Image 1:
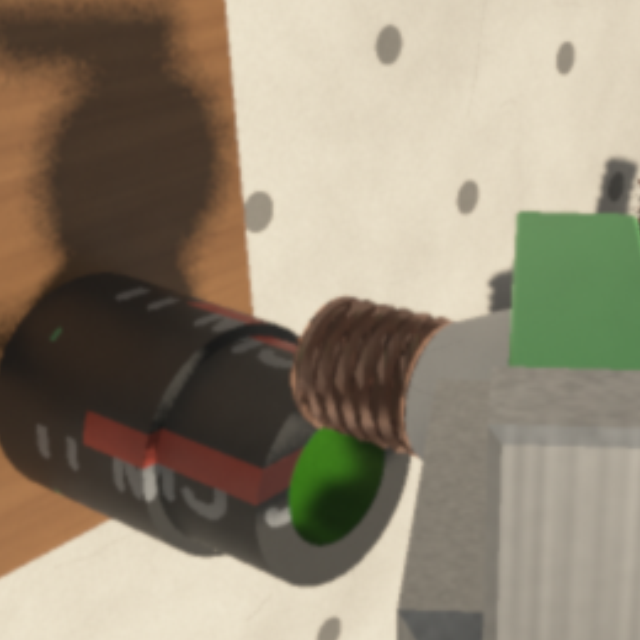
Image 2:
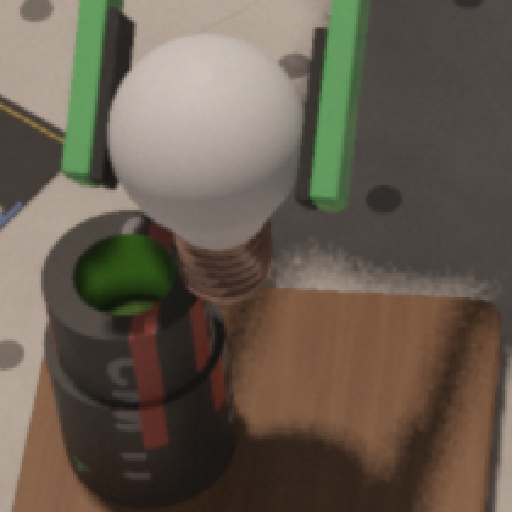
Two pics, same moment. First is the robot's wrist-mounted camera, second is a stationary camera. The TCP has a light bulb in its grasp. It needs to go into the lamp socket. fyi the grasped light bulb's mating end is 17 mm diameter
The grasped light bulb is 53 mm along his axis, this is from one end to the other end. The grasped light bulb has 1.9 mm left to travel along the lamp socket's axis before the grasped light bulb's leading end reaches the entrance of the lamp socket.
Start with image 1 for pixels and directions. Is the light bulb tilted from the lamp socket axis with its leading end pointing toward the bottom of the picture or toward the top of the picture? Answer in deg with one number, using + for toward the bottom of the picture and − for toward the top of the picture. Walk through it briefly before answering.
Leading end at (332, 360)
10 mm back along its center line: (399, 378)
If it were straight, that would be at (395, 381)
The difference has a component of 3.9 px toward the top of the picture
At about 8.42 px/mm, that's 3.9 / 8.42 = 0.5 mm
Its tail end leans asin(0.5 / 10) = 3° that way, so its leading end points toward the bottom of the picture
So: 3

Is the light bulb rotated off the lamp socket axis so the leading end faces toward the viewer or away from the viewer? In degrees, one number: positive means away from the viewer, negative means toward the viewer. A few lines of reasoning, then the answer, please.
If it were straight, the light bulb would be seen about 51° from end-on
It's seen about 54° from end-on
Its tail end leans 54 - 51 = 3° away from the viewer, so its leading end points toward the viewer
So: -3

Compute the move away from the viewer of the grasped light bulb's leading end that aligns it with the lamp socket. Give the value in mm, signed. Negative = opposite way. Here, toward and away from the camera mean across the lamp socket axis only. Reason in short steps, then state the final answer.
Image 1: leading end at (332, 360), lamp socket at (339, 479)
Image 2: leading end at (226, 265), lamp socket at (123, 274)
Let g be the gap along the axis, d the offset away from image 1's camera, and s the offset downward in image 1
s ≈ -13.7 mm
In image 1 it looks -6.2 mm out along the axis: 0.79 g + 0.61 d + 0.03 s = -6.2
In image 2 it looks -1.5 mm out along the axis: 0.64 g - 0.47 d + 0.61 s = -1.5
Solving: g = 1.9 mm, d = -12.0 mm
So: 12.0
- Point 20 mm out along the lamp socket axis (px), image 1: (461, 527)
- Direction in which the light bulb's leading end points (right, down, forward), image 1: [-0.86, -0.21, 0.46]
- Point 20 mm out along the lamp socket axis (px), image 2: (111, 199)
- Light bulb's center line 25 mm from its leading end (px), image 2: (214, 179)
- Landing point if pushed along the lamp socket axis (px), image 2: (227, 272)
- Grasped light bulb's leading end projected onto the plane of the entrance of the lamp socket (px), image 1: (321, 356)
